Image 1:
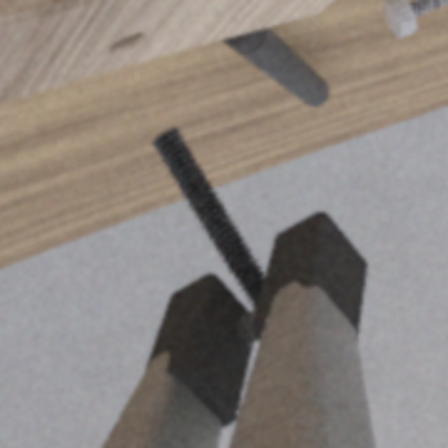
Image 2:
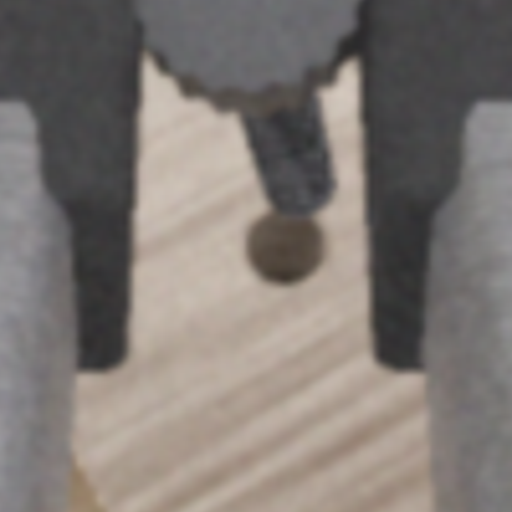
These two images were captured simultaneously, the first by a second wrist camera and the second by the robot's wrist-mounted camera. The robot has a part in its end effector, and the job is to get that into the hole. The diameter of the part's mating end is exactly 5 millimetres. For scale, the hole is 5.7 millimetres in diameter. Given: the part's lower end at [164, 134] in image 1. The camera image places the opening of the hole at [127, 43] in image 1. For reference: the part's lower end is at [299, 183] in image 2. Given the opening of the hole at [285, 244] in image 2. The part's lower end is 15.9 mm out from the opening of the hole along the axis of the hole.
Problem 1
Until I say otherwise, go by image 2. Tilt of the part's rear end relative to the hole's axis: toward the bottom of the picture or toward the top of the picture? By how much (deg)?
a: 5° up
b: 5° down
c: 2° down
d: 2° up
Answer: d
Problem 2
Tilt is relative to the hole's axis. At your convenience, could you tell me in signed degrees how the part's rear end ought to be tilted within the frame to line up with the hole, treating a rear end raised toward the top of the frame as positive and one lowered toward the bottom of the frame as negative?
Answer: -2°
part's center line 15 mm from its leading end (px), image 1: [213, 216]
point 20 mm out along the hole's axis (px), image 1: [177, 156]
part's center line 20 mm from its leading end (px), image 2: [272, 77]
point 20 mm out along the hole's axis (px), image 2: [290, 168]
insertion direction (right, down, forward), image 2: [0.00, 0.33, 0.95]
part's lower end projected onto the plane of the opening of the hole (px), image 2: [294, 242]
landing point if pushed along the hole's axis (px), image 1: [124, 45]
